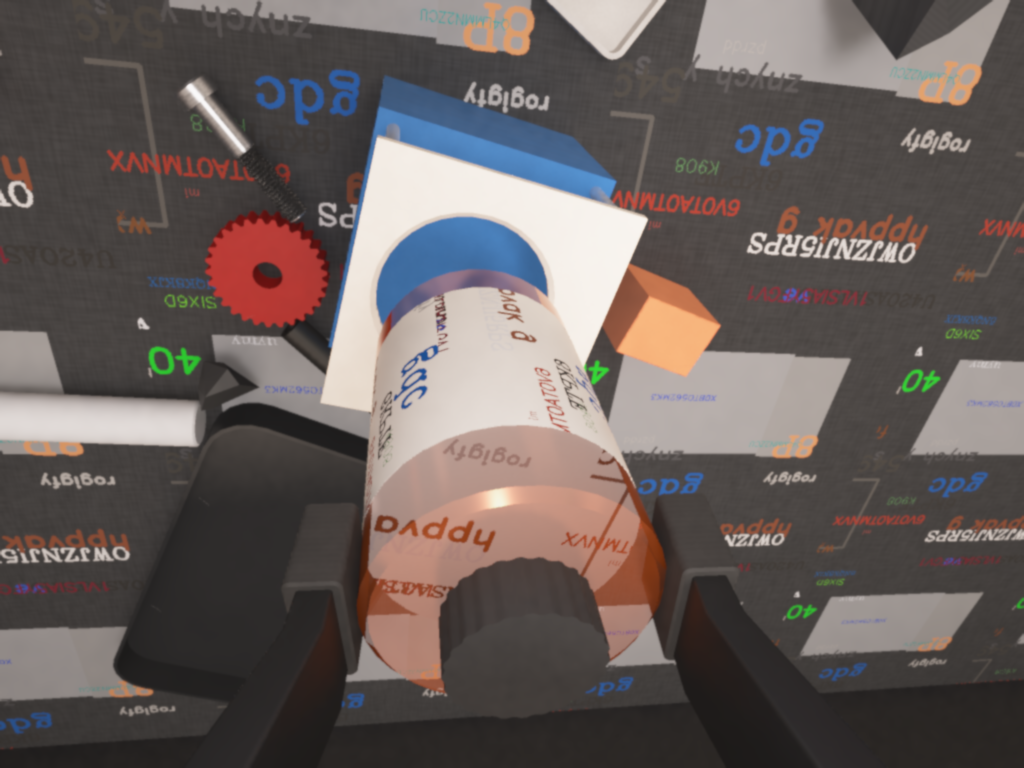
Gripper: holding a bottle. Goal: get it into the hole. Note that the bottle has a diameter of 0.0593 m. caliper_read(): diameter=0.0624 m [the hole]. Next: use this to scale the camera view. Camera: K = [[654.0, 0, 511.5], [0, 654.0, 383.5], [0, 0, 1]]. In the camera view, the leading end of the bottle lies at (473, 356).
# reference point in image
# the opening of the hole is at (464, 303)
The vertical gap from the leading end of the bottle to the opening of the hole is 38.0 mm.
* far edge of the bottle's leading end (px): (486, 426)
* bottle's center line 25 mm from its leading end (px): (481, 401)
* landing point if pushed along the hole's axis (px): (464, 303)
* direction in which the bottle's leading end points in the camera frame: [-0.13, -0.54, 0.83]
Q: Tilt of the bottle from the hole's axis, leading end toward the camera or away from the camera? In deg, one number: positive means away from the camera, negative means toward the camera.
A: 0
